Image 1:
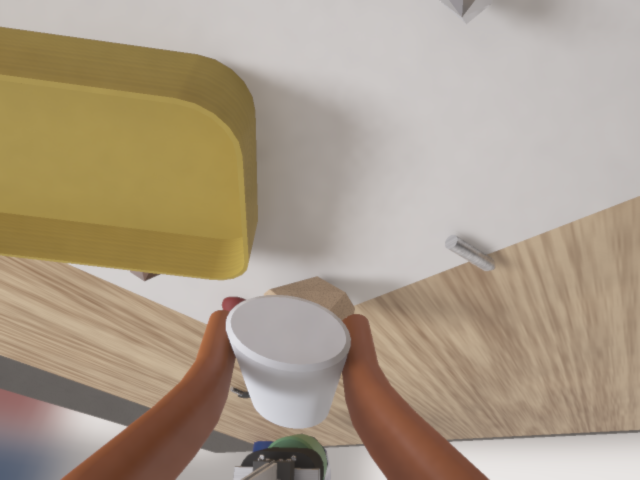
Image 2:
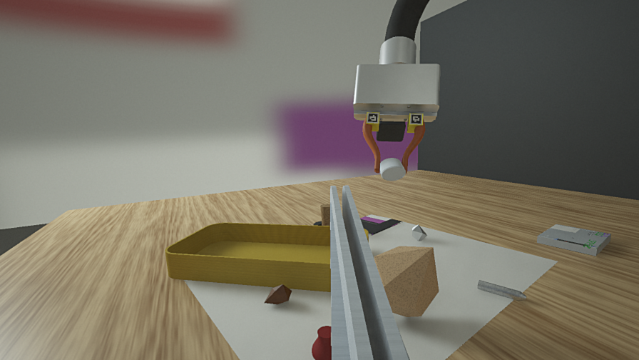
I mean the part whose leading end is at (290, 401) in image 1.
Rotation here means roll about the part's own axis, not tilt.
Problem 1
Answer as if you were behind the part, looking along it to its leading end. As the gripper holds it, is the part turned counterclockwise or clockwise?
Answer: Clockwise
